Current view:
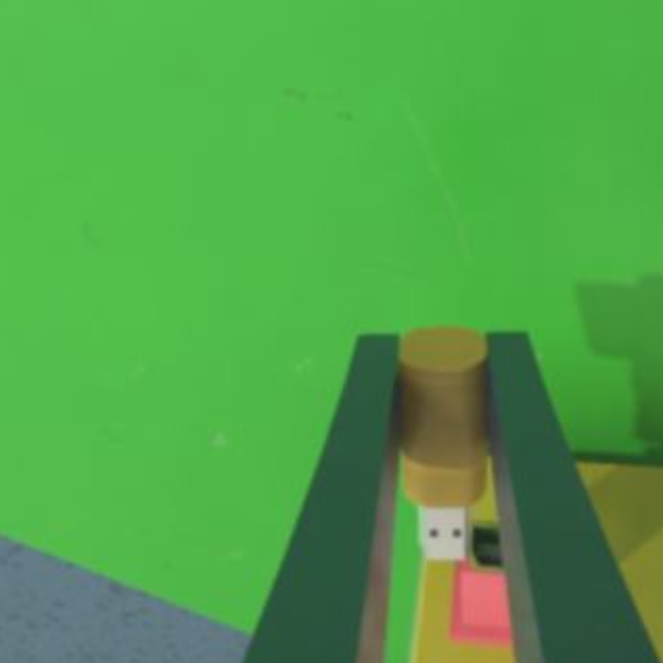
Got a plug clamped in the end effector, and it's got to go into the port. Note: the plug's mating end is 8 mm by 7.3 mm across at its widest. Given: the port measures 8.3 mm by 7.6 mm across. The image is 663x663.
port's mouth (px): (497, 547)
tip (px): (445, 541)
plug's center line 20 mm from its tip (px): (444, 442)
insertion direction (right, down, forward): [0.04, 0.87, 0.49]
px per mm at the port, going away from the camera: 5.2
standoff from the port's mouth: 4 mm
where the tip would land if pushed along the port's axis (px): (445, 558)
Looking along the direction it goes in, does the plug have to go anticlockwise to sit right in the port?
No
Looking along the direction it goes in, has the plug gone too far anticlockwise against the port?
Yes
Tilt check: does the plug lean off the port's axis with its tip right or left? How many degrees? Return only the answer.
0 degrees
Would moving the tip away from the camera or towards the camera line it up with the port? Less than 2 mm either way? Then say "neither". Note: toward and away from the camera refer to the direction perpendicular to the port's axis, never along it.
away
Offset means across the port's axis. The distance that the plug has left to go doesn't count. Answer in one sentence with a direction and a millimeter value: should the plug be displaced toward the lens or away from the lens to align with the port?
It should be displaced 2 mm away from the lens.
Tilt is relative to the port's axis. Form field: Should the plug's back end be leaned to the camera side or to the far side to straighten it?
The back end should be leaned 3° to the camera side.
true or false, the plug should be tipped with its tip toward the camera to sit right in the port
false
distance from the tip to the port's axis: 9 mm
